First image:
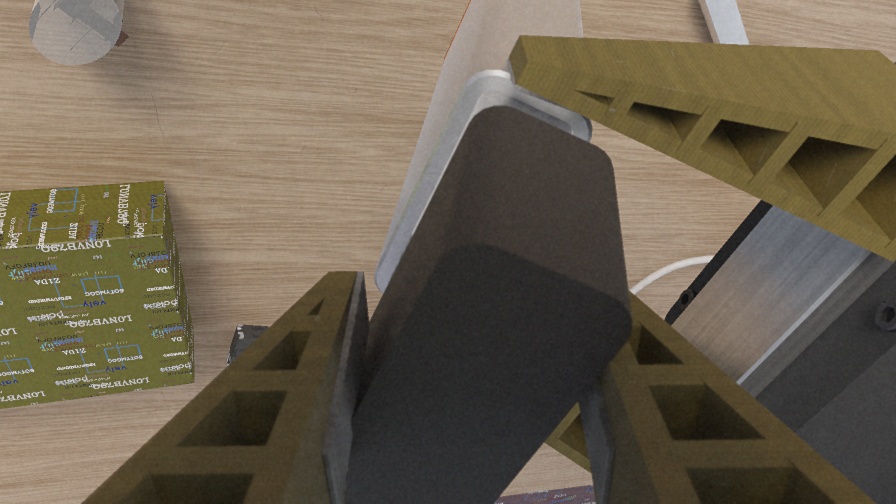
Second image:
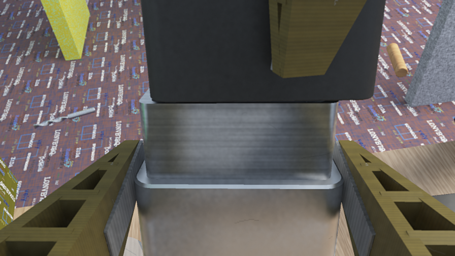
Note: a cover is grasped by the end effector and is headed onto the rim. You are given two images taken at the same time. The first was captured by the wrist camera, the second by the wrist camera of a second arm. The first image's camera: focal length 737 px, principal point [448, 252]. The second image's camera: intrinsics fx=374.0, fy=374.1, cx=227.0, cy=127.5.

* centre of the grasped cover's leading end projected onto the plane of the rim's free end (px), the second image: [259, 93]
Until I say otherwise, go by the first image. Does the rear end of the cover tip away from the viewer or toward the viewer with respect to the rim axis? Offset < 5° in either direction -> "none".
none
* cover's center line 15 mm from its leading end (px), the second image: [260, 17]
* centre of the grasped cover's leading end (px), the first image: [476, 261]
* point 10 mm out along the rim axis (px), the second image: [238, 47]
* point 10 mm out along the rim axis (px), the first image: [454, 326]
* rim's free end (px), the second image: [238, 92]
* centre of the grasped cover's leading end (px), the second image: [259, 88]
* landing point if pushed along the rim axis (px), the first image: [477, 257]
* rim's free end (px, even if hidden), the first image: [462, 280]
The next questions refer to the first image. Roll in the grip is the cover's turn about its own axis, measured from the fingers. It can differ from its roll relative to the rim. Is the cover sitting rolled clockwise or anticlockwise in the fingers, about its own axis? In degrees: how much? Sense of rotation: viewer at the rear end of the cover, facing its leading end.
clockwise, 25.0°
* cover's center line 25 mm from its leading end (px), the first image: [456, 396]
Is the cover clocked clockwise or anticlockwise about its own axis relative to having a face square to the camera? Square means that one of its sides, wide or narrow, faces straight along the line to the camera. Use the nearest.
clockwise
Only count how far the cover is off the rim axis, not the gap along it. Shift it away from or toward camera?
Away
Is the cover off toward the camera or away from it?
toward
